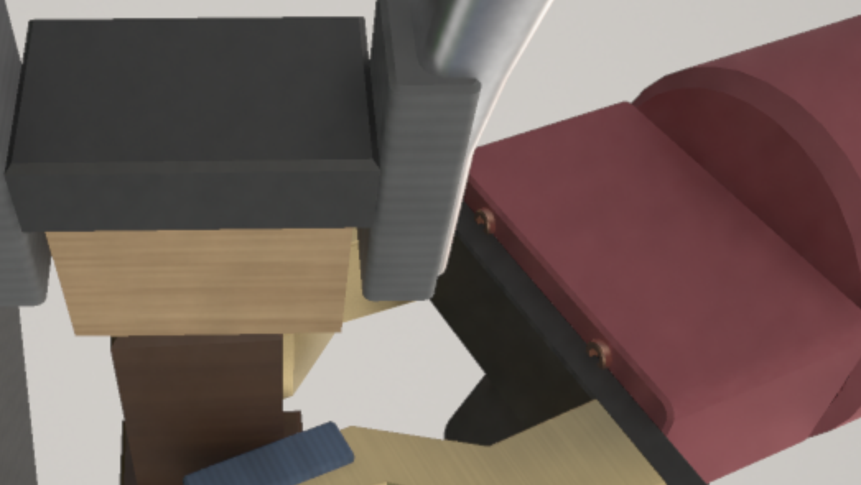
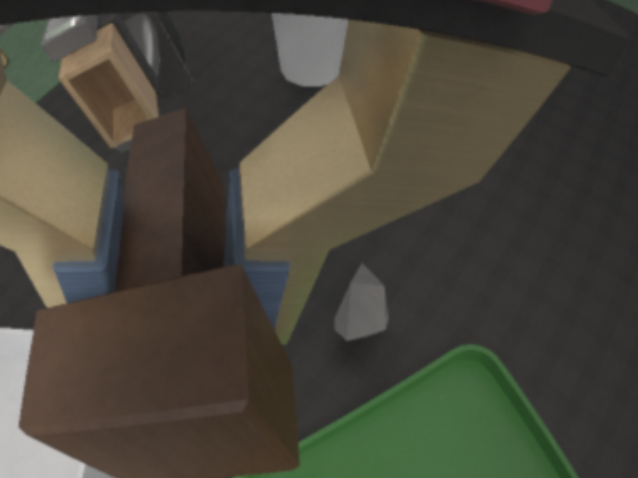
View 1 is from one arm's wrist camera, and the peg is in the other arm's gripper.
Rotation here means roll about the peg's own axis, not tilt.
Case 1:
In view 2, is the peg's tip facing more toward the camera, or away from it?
Away
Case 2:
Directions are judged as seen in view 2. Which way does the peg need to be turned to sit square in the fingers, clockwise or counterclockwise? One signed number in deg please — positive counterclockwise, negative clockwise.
-21
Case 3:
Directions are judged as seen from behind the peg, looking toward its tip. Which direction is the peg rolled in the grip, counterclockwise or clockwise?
Counterclockwise
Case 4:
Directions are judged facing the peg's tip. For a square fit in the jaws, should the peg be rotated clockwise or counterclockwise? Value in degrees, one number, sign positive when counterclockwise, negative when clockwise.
21
